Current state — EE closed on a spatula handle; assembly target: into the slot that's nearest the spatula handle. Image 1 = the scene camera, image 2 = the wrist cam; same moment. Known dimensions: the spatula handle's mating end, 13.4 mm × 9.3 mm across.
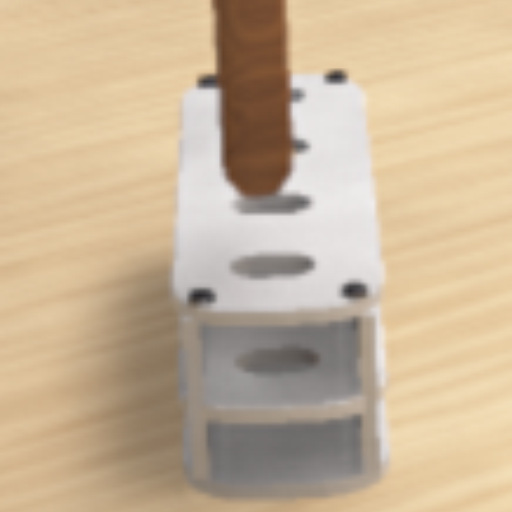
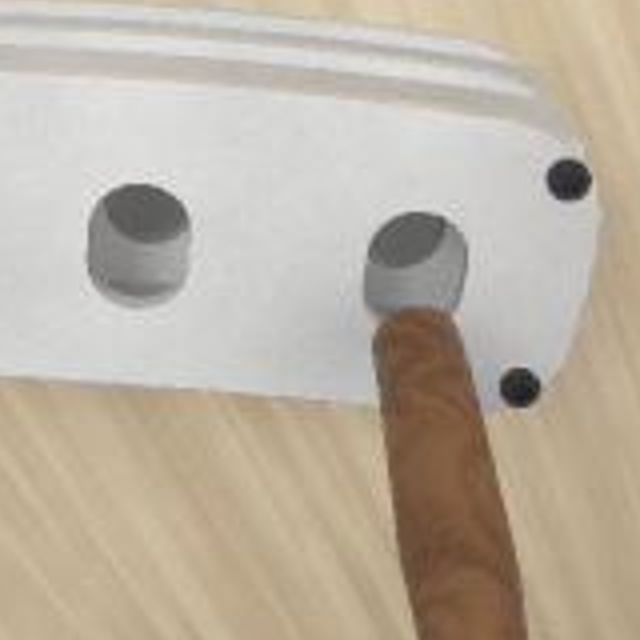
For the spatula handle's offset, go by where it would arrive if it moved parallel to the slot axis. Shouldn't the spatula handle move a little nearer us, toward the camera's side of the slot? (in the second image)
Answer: Yes

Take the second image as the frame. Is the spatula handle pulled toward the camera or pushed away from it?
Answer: pushed

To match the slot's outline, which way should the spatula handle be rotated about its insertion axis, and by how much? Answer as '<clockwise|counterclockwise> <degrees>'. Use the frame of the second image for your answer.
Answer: clockwise 25.2

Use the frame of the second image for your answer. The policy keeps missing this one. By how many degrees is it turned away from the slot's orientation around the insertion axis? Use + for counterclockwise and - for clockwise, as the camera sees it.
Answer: 25.2°

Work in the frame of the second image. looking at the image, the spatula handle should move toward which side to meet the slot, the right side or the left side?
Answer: the right side

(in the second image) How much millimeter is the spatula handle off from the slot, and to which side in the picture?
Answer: 1.1 mm to the left

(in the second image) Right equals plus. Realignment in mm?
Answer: 1.1 mm
